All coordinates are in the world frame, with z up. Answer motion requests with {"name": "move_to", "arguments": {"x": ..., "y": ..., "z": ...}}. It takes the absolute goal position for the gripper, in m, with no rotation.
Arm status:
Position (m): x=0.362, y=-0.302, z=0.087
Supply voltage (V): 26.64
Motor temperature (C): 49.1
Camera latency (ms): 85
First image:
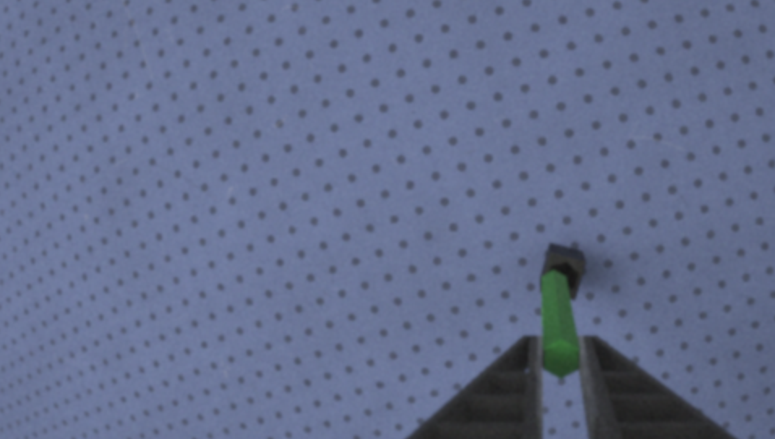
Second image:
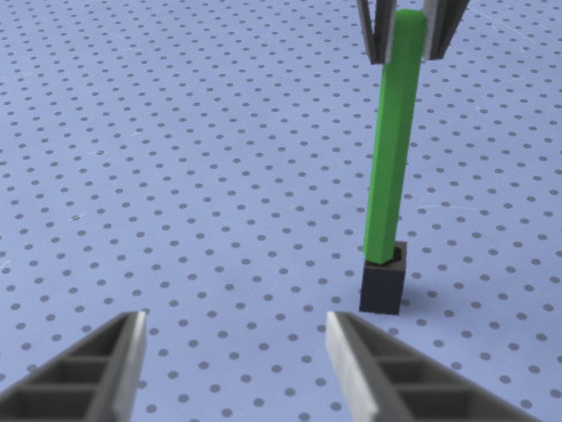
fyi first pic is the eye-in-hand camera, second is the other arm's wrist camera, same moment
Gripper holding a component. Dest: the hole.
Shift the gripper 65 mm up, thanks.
{"name": "move_to", "arguments": {"x": 0.362, "y": -0.302, "z": 0.152}}
